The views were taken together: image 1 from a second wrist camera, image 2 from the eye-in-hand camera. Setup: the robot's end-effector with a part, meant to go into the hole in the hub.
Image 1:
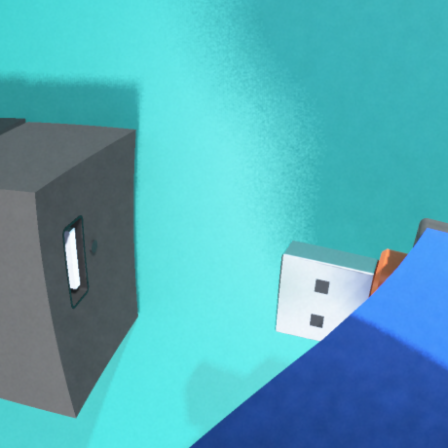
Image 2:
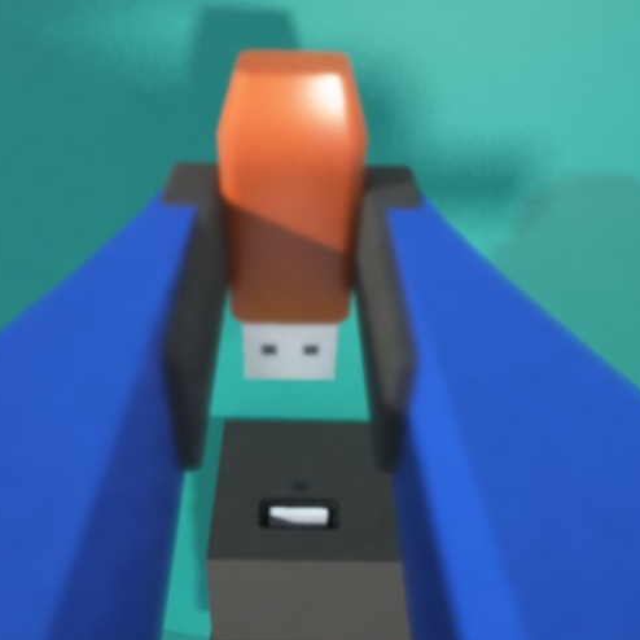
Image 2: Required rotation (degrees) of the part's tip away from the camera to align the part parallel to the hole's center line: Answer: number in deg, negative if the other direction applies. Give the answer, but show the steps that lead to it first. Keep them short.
If it were straight, the part would be seen about 49° from end-on
It's seen about 43° from end-on
Its back end leans 49 - 43 = 6° nearer to the camera, so its tip points further from the camera
So: -6

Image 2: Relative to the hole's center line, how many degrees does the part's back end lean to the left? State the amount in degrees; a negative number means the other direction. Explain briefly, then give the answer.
Tip at (289, 368)
30 mm back along its center line: (292, 169)
If it were straight, that would be at (298, 158)
The difference has a component of 5.0 px to the left
At about 9.34 px/mm, that's 5.0 / 9.34 = 0.5 mm
Its back end leans asin(0.5 / 30) = 1° that way, so its tip points to the right
So: 1

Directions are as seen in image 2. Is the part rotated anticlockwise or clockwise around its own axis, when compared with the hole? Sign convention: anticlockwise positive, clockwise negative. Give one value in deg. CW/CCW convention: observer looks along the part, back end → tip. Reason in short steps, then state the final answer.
Across its tip, its midline runs from (245, 367) to (333, 368)
Matched to the hole, that would run from (245, 367) to (333, 368)
So it's rolled about 0°
So: 0

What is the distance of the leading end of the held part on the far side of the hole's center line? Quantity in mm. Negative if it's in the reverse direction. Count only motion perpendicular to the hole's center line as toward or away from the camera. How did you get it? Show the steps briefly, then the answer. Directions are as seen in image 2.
Image 2: tip at (289, 368), hole at (298, 513)
Image 1: tip at (282, 286), hole at (76, 262)
Let g be the gap along the axis, d the offset away from image 2's camera, and s the offset to the right in image 2
s ≈ -2.4 mm
In image 2 it looks 18.2 mm out along the axis: 0.59 g + 0.81 d + 0.02 s = 18.2
In image 1 it looks 27.2 mm out along the axis: 0.87 g + 0.43 d + 0.26 s = 27.2
Solving: g = 32.6 mm, d = -1.2 mm
So: -1.2

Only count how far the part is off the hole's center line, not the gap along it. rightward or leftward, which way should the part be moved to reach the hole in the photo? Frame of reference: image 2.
rightward
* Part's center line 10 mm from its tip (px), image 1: (354, 302)
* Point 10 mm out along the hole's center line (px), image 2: (301, 473)
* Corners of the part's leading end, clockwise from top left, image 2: (246, 355), (333, 356), (334, 380), (244, 380)
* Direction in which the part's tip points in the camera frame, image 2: [-0.02, 0.79, 0.61]
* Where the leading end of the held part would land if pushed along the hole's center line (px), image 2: (283, 517)
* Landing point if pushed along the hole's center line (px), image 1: (71, 250)

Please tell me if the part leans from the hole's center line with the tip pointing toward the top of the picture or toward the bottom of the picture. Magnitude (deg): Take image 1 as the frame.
Up, 2°
